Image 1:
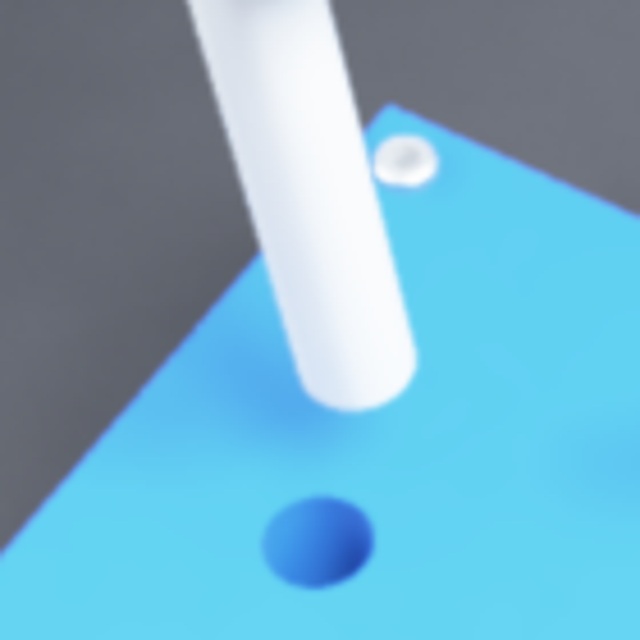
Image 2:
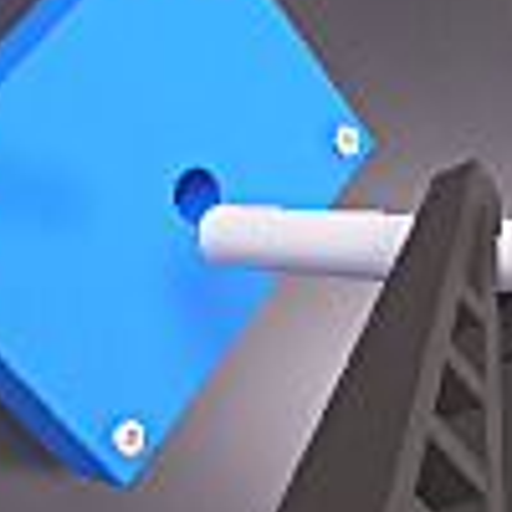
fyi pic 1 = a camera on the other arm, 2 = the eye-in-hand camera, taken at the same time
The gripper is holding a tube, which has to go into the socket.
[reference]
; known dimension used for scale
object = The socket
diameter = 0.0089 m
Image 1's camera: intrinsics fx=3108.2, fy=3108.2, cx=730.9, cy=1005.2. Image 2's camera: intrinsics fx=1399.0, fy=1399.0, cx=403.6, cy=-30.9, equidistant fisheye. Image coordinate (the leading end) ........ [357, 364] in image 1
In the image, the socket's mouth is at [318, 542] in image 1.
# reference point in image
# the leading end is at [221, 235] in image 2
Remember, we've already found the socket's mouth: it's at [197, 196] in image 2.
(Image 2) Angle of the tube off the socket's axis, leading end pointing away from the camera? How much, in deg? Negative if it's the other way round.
-3
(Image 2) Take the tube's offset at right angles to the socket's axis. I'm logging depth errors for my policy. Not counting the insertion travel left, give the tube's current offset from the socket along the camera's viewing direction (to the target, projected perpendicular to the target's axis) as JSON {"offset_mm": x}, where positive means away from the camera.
{"offset_mm": -6}
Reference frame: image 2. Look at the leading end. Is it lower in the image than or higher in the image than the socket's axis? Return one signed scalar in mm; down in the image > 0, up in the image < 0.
6
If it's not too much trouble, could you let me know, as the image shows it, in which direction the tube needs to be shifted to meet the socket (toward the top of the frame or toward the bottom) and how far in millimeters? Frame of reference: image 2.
Toward the top of the frame, 6 mm
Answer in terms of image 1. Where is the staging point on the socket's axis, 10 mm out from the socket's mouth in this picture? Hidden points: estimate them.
[301, 462]
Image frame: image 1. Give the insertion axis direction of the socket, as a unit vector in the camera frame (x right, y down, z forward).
[0.01, 0.47, 0.88]
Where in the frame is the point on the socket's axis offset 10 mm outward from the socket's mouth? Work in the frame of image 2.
[239, 195]
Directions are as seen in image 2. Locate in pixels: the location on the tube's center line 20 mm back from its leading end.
[323, 243]
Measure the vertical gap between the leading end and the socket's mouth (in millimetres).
13
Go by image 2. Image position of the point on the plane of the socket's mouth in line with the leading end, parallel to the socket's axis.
[167, 234]
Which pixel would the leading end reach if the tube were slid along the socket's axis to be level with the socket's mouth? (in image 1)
[376, 469]
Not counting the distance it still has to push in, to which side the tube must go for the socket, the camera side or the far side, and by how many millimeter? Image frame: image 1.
To the camera side, 6 mm.
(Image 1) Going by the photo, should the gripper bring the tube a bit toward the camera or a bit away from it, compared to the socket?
A bit toward the camera, 6 mm.
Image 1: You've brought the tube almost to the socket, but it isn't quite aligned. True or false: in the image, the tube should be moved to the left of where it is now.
True
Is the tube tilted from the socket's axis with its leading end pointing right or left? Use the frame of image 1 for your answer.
right
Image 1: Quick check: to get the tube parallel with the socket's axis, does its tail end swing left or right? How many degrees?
3 deg right
